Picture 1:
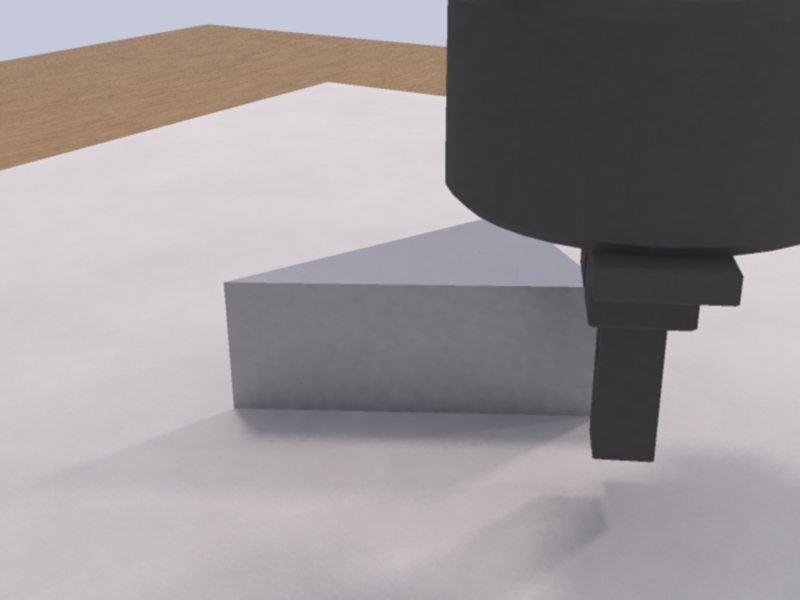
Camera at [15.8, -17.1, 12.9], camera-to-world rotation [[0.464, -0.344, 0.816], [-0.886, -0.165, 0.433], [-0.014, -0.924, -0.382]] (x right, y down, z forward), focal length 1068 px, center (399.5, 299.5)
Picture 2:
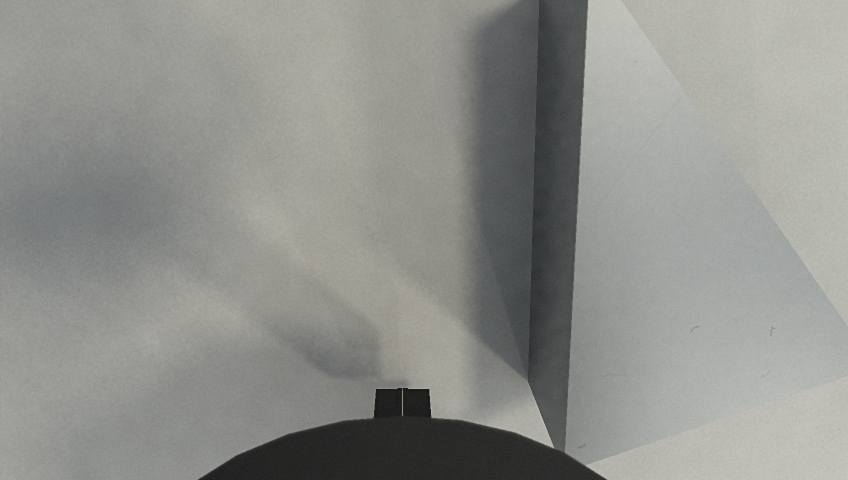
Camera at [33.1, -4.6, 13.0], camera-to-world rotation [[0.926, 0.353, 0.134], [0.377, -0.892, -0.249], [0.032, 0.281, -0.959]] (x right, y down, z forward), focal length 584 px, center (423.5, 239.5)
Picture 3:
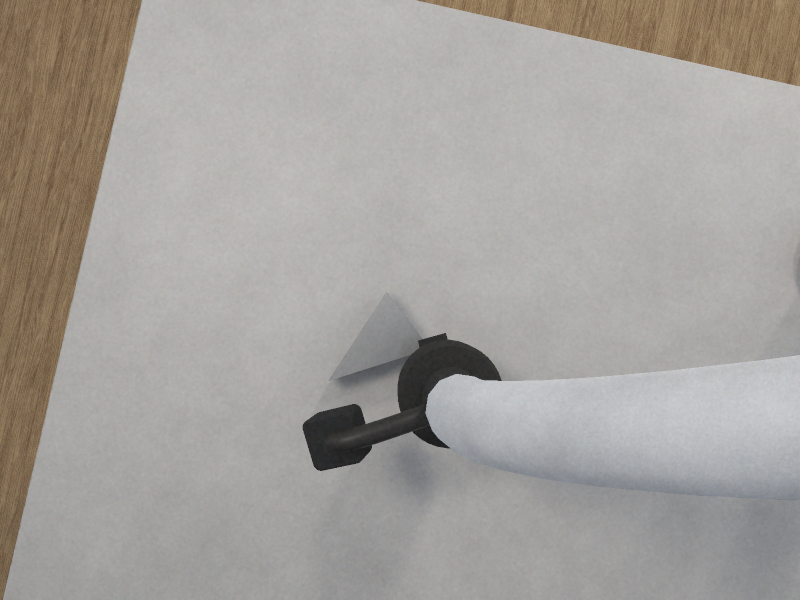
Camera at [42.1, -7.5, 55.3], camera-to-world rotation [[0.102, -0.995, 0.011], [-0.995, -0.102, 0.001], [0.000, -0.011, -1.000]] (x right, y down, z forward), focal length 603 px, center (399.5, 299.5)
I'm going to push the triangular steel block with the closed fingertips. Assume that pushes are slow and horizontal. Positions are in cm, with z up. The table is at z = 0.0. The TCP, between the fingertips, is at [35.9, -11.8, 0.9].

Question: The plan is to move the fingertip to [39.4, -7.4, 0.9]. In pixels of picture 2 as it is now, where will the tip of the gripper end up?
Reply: [619, 299]

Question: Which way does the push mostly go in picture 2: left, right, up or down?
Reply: right

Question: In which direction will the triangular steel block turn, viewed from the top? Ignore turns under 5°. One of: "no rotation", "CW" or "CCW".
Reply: CCW

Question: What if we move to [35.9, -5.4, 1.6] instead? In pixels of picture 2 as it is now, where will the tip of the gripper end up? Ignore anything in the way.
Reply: [520, 165]

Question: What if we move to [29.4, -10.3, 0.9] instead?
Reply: [143, 258]

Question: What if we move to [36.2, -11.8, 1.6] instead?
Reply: [412, 431]
